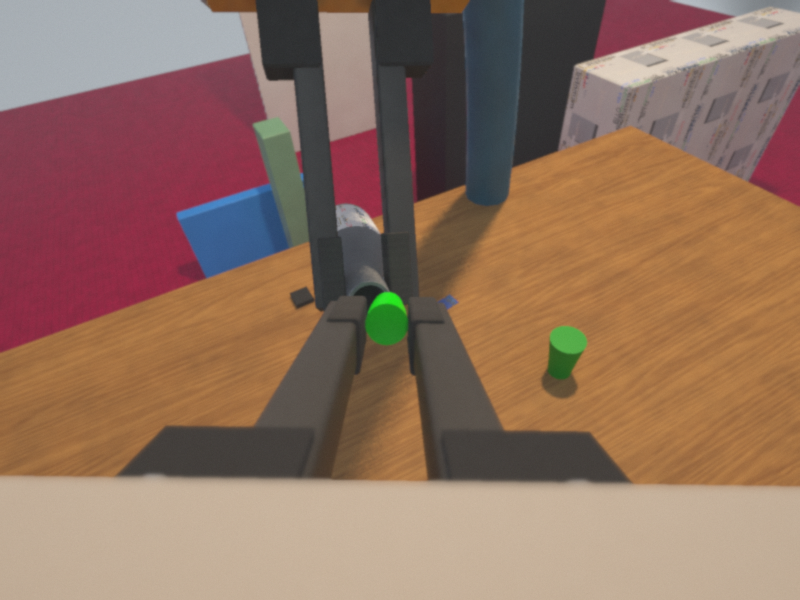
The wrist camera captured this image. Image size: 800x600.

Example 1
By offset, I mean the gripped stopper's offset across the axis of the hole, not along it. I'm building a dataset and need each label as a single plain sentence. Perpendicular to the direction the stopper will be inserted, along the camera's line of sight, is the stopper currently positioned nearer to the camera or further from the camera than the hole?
It is positioned further from the camera.

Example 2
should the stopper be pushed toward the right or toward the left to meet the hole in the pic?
toward the left

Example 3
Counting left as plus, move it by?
6.1 mm

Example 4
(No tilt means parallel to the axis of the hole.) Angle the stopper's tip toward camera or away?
toward

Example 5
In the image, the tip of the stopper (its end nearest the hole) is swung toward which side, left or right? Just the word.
right

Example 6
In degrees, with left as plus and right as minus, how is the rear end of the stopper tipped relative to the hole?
+6°
